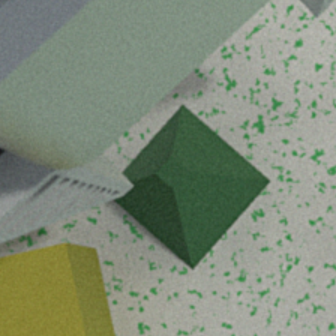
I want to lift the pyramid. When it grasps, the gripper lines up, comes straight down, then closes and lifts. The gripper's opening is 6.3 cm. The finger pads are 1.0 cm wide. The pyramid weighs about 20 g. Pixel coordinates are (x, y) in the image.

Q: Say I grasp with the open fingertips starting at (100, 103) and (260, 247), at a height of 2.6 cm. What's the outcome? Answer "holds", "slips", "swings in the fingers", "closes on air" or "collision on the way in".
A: holds
